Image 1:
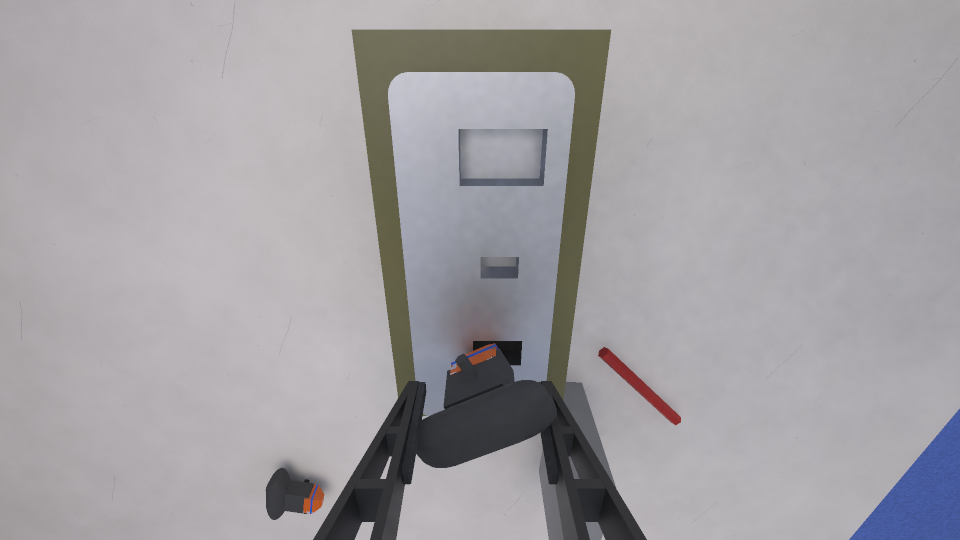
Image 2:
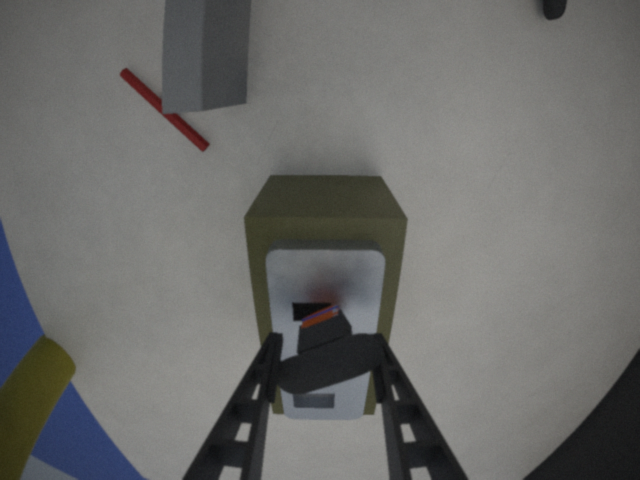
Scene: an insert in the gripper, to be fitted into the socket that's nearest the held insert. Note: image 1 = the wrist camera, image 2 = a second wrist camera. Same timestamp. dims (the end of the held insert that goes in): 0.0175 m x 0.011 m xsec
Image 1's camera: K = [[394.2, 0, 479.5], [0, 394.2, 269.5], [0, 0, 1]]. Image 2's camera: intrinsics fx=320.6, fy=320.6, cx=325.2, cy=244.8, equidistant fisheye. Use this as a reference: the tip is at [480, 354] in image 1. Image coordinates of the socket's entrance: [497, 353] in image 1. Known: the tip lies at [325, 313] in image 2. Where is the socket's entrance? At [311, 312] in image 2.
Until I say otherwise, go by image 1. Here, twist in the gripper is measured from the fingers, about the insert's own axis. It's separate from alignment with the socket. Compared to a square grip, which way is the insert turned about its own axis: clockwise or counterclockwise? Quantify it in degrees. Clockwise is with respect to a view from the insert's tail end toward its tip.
counterclockwise, 28.2°

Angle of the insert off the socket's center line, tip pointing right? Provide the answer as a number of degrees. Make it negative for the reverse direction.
0.0
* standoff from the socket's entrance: 0 mm
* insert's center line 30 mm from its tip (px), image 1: [480, 418]
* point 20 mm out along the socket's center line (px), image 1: [499, 393]
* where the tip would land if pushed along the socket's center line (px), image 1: [480, 353]

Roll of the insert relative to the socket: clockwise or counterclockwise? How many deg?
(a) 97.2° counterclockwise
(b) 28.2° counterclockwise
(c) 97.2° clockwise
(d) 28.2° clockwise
b

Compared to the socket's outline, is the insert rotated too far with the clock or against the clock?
against

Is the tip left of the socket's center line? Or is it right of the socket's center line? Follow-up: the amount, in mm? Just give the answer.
left, 6 mm

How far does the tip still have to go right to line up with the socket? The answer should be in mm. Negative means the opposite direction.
+6
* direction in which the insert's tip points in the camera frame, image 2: [0.00, -0.45, 0.89]
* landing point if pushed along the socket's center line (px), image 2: [325, 312]
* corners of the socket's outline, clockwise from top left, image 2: [291, 302], [331, 302], [330, 321], [293, 321]
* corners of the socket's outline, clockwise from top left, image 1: [473, 340], [522, 340], [520, 365], [473, 365]
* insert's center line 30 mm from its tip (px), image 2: [325, 361]
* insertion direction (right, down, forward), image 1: [0.00, -0.45, 0.89]
